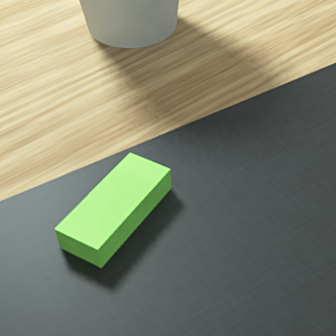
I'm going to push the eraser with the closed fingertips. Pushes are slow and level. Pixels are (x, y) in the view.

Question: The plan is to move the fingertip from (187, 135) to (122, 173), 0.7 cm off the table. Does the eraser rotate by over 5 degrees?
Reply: Yes
